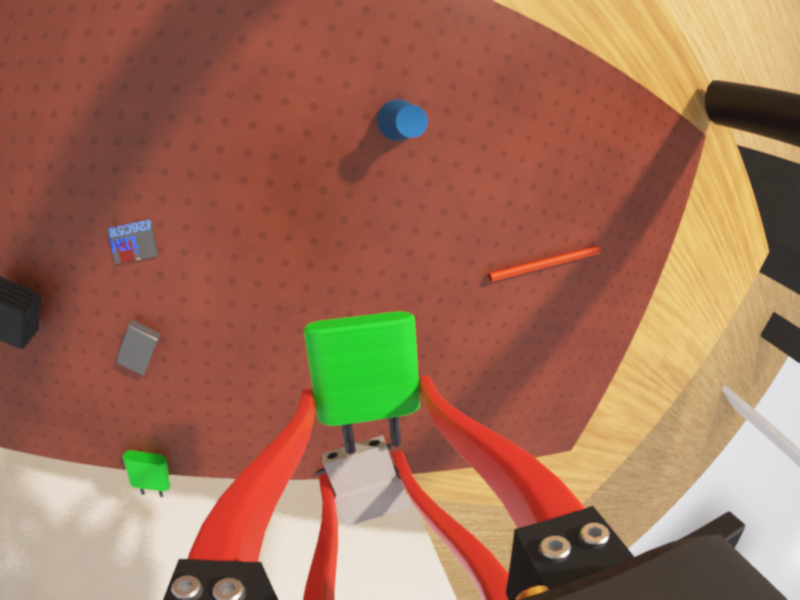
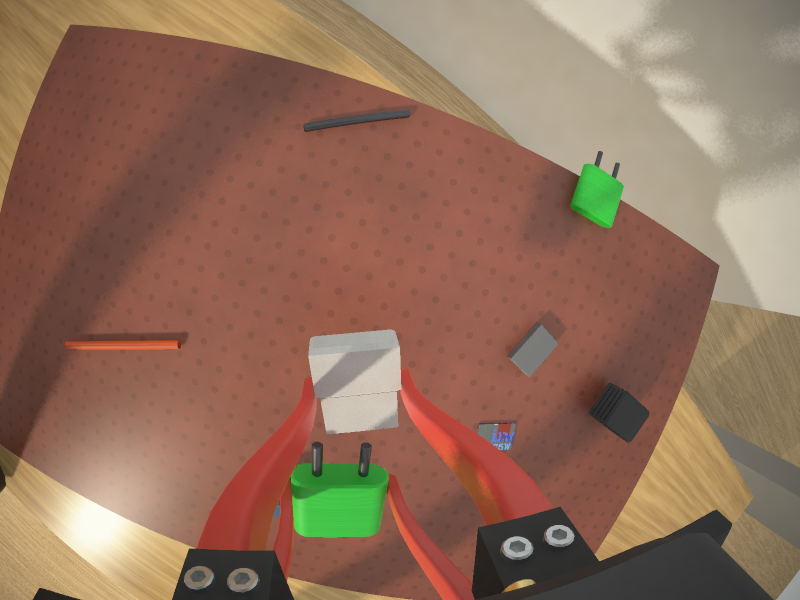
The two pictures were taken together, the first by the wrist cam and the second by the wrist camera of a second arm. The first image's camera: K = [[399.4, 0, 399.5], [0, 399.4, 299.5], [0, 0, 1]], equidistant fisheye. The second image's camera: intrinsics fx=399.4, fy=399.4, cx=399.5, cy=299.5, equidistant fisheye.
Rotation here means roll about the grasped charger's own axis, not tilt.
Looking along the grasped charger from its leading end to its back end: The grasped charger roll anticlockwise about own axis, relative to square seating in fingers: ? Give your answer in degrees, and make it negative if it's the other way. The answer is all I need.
-5
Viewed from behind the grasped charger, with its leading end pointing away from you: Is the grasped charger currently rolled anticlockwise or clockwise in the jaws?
anticlockwise
